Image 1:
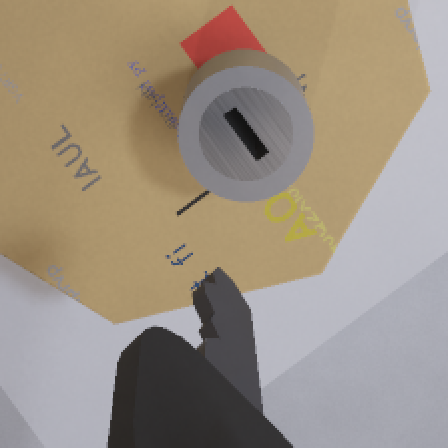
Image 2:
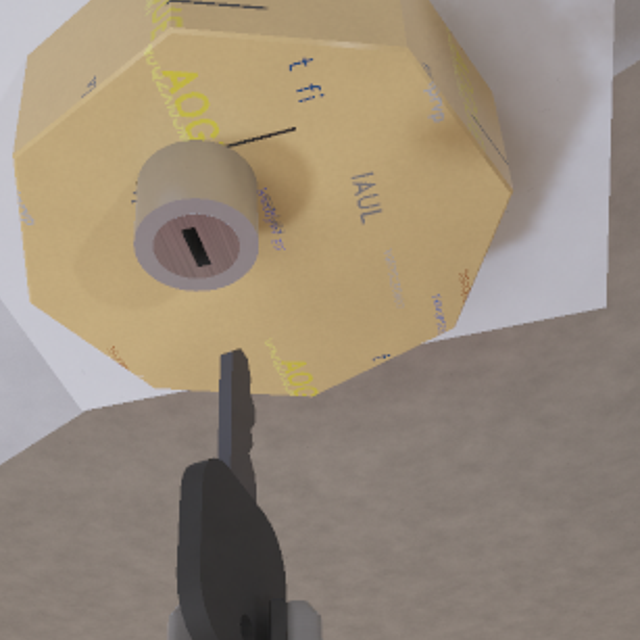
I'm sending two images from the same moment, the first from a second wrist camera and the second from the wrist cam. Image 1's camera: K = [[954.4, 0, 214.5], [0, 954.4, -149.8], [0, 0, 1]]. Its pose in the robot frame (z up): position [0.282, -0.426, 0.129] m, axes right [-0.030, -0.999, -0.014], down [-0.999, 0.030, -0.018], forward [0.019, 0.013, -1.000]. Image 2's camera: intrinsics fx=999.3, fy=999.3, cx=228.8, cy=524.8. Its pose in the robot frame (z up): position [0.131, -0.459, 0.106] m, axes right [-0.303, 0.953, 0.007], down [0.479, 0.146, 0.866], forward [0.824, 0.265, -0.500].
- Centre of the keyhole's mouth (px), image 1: (245, 133)
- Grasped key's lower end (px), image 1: (220, 278)
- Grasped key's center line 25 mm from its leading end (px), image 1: (228, 410)
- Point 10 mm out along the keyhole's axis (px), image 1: (247, 154)
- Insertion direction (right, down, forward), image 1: [0.01, 0.02, 1.00]
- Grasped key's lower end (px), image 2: (238, 355)
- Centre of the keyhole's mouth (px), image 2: (196, 247)
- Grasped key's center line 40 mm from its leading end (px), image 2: (236, 607)
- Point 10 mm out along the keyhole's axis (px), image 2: (195, 294)
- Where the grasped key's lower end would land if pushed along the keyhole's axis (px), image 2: (236, 211)
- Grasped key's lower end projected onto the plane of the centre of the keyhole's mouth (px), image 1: (221, 195)

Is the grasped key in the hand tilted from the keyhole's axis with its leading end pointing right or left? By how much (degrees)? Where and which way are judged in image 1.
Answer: Left, 2 degrees

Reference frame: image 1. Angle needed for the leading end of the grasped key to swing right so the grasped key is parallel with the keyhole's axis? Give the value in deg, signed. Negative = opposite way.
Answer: 2

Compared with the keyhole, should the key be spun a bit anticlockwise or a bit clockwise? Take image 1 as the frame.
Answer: clockwise

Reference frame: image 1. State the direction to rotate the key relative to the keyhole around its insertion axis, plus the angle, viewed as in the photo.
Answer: clockwise, 8°

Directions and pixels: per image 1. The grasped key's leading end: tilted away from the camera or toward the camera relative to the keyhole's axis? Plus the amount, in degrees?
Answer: Toward, 3 degrees

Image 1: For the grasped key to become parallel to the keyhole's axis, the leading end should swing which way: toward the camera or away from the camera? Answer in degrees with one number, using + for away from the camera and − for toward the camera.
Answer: 3

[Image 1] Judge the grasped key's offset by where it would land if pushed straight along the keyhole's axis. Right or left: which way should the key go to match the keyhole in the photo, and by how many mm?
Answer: Right, 4 mm

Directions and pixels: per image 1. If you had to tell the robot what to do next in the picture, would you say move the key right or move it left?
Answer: I'd say move it right.

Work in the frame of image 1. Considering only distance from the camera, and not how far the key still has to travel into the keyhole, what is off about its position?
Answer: It is too far from the camera

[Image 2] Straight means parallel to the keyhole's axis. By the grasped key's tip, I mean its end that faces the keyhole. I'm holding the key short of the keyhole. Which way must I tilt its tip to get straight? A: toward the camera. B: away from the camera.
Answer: A

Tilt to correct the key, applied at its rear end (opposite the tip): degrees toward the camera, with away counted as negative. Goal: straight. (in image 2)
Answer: -4°

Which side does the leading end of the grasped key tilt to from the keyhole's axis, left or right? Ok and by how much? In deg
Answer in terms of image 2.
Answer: Right, 1 degree
